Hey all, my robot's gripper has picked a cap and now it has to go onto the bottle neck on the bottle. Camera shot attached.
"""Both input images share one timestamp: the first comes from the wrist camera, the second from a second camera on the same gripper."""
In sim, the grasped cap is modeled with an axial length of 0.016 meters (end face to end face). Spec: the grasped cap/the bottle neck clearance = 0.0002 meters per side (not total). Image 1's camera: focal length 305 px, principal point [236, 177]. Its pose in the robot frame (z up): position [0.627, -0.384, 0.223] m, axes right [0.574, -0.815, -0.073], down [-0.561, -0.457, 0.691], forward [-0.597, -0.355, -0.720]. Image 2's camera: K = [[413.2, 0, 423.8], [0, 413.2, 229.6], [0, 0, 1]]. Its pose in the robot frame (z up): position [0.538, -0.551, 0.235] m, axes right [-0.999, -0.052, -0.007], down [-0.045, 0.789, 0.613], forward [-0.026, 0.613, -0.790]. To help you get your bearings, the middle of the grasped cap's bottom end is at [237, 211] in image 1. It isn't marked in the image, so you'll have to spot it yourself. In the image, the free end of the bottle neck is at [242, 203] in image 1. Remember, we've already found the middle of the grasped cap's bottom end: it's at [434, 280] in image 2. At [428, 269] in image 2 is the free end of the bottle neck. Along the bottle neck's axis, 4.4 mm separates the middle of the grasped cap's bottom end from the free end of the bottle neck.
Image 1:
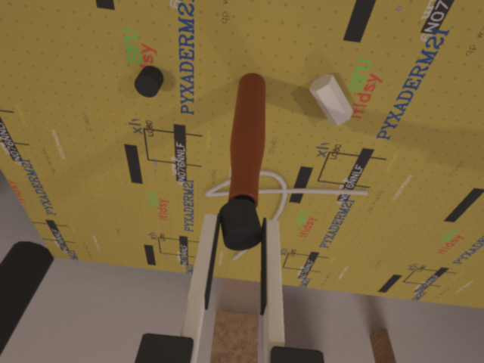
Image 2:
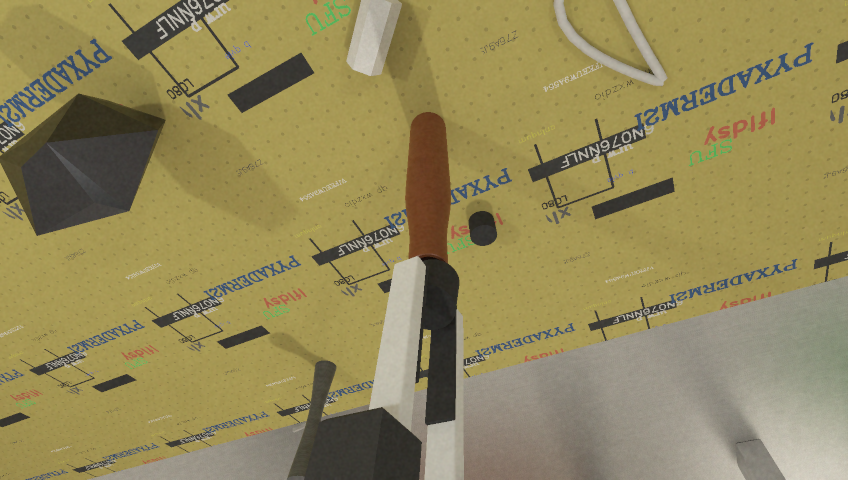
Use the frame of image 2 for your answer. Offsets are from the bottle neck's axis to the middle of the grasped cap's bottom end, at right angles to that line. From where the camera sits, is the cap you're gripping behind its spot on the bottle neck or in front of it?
Behind

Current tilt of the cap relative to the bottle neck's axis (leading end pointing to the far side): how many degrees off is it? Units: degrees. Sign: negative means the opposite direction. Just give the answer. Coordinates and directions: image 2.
+12

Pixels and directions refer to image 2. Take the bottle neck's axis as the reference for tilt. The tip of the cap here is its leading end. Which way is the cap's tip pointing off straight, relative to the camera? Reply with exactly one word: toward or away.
away

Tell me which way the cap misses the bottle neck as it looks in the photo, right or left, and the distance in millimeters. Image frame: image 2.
Right, 2.3 millimeters

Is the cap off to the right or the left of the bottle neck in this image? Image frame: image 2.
The right

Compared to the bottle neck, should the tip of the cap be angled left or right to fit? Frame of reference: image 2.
Left.

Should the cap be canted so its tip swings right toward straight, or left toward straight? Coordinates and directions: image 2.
Left
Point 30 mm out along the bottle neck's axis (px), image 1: [238, 256]
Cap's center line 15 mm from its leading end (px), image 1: [243, 236]
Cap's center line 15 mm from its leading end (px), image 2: [428, 305]
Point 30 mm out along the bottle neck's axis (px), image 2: [428, 335]
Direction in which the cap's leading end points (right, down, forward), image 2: [0.15, -0.43, 0.89]
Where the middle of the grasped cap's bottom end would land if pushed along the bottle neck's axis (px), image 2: [434, 272]
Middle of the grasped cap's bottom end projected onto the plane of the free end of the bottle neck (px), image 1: [237, 204]

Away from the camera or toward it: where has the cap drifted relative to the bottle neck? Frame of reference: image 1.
Away from it
